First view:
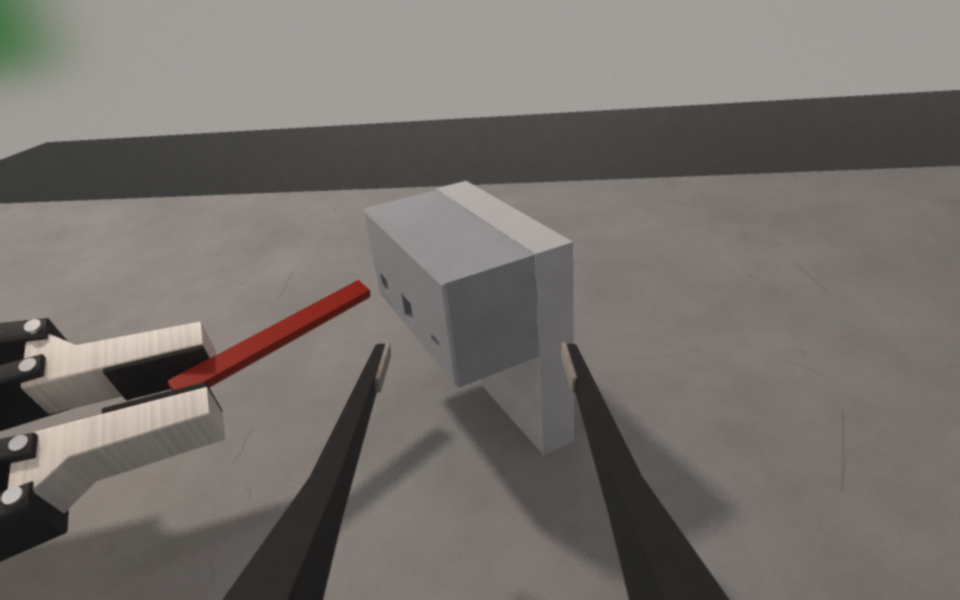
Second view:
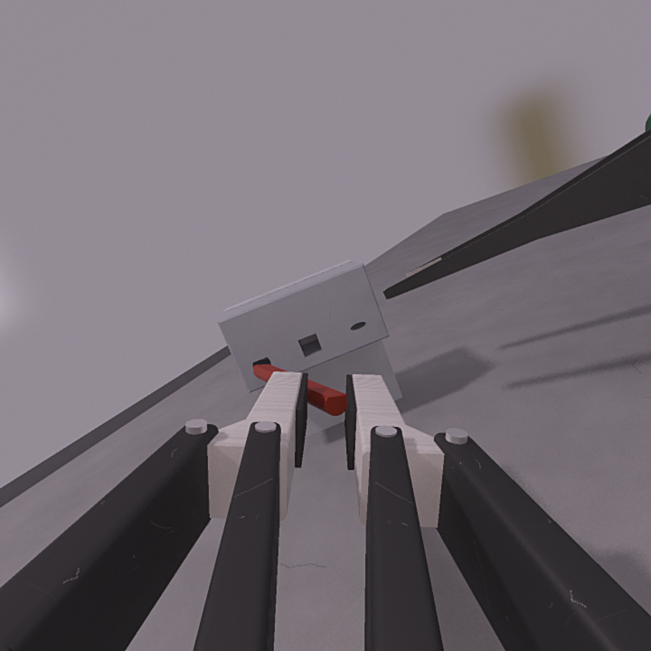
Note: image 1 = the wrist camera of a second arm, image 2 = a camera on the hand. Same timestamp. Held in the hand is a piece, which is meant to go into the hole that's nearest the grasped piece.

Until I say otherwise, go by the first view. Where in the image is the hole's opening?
(384, 282)
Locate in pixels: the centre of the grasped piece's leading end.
(364, 288)
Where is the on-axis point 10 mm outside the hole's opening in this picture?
(359, 289)
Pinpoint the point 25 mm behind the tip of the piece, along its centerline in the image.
(309, 318)
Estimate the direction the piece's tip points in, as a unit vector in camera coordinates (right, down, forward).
[0.67, -0.44, 0.60]
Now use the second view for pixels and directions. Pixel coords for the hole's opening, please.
(262, 364)
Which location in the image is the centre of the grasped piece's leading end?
(261, 369)
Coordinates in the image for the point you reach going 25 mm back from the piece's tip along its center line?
(280, 378)
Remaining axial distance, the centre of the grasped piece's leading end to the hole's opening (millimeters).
8 mm
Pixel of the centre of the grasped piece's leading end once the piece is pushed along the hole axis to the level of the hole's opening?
(262, 365)
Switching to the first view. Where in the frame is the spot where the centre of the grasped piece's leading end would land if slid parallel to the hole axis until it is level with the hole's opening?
(384, 282)
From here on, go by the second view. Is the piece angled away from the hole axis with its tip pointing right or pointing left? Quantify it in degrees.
19 degrees left
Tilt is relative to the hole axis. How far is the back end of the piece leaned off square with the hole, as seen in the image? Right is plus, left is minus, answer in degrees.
19°
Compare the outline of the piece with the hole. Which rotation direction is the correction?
Counterclockwise
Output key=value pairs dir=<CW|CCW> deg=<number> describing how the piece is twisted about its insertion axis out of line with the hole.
dir=CW deg=23
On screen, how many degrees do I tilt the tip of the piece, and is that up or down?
6°, up
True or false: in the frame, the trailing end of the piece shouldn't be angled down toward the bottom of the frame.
False
